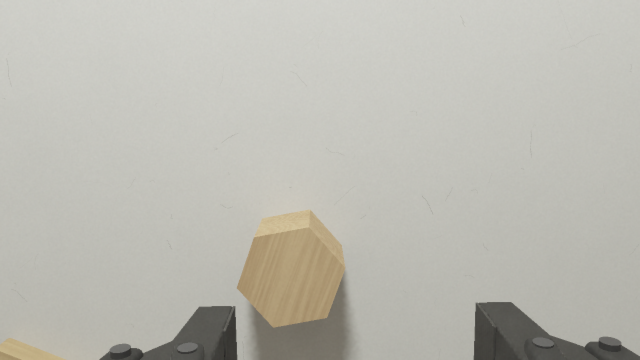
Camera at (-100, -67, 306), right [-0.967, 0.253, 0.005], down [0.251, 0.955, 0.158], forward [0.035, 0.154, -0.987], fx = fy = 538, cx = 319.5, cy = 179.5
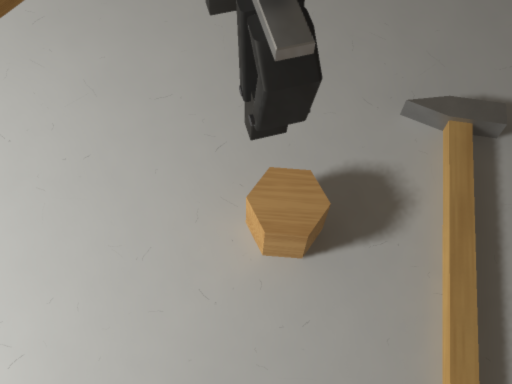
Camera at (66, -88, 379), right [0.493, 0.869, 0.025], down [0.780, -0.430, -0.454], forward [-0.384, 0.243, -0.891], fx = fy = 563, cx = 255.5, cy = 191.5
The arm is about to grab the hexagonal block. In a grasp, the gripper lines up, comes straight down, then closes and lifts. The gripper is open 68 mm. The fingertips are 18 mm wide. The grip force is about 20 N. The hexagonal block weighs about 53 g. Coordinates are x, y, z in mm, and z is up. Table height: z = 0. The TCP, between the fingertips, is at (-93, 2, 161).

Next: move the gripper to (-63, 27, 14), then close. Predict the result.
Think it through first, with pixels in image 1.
Open fingertips: (236, 274) and (356, 272)
Their height above the table: 14 mm
Way in: clear.
The fingers overlap it by 29 mm from their tips.
Width at the pads: 53 mm
Once gripped, the pads press on it about 10° from head-on.
Weight: about 53 g
Center of mass: (292, 265), 7 mm horizontally from the middle of where it's gripped
The pads can hold that.
Answer: It's held firmly, and lifts cleanly.

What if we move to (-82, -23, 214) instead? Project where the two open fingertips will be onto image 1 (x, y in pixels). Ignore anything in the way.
(95, 357) and (469, 352)

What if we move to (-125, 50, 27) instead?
(354, 293) and (479, 291)
